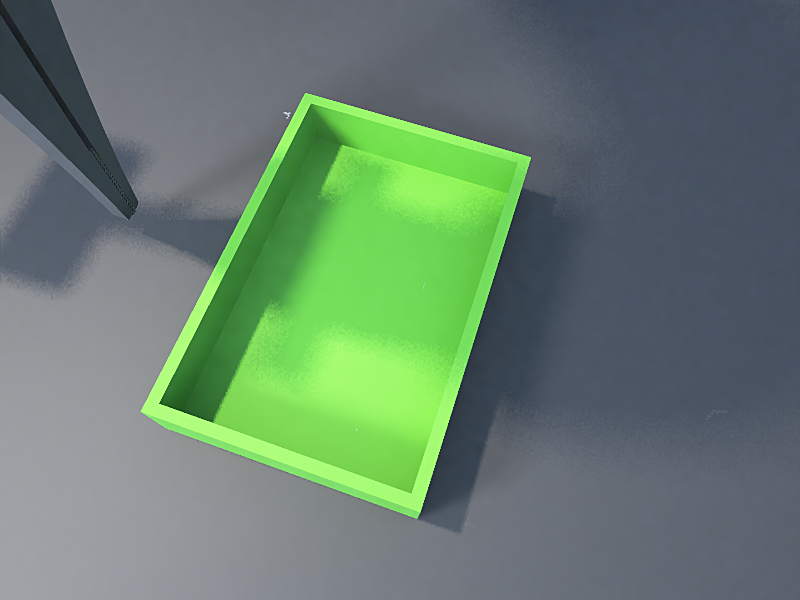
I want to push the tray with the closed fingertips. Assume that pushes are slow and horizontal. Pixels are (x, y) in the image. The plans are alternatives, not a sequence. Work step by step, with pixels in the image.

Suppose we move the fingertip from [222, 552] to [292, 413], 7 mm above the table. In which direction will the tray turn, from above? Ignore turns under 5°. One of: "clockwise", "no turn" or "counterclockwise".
Center of mass: [356, 292]
Looking along the push, its line passes 1 mm left of the center of mass.
That leaves almost no lever to turn it.
Answer: no turn

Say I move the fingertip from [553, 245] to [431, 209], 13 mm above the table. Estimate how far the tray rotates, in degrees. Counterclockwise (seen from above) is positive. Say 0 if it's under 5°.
Center of mass: [356, 292]
Looking along the push, its line passes 38 mm right of the center of mass.
Pushing on the right turns it counterclockwise.
Answer: 17

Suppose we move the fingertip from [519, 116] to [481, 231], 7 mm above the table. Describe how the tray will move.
Center of mass: [356, 292]
Looking along the push, its line passes 35 mm left of the center of mass.
Pushing on the left turns it clockwise.
Answer: It slides, and turns clockwise by about 10° (seen from above).

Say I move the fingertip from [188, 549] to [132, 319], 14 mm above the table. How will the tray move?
Center of mass: [356, 292]
Looking along the push, its line passes 74 mm left of the center of mass.
Pushing on the left turns it clockwise.
Answer: It slides, and turns clockwise by about 25° (seen from above).

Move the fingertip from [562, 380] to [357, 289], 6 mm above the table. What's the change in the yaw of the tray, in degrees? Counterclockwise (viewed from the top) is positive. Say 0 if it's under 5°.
Center of mass: [356, 292]
Looking along the push, its line passes 1 mm right of the center of mass.
That leaves almost no lever to turn it.
Answer: 0

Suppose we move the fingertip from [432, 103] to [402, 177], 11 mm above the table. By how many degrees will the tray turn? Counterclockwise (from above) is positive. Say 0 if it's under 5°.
Center of mass: [356, 292]
Looking along the push, its line passes 1 mm left of the center of mass.
That leaves almost no lever to turn it.
Answer: 0
